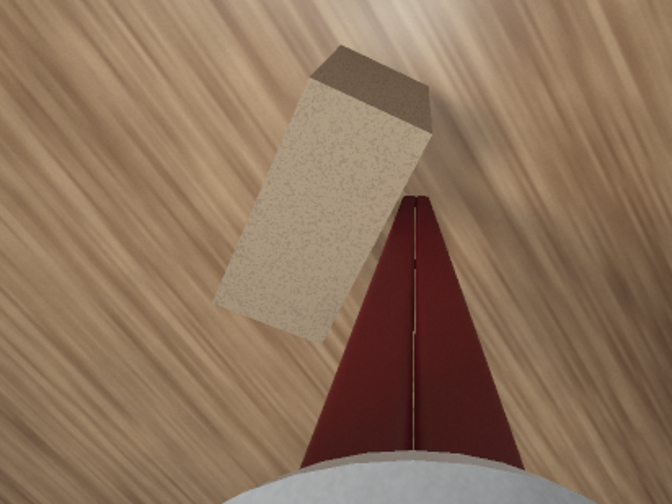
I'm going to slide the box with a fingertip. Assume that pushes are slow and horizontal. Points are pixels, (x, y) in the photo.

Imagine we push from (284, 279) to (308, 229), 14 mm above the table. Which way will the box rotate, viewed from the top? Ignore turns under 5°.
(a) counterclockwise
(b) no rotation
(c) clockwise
b
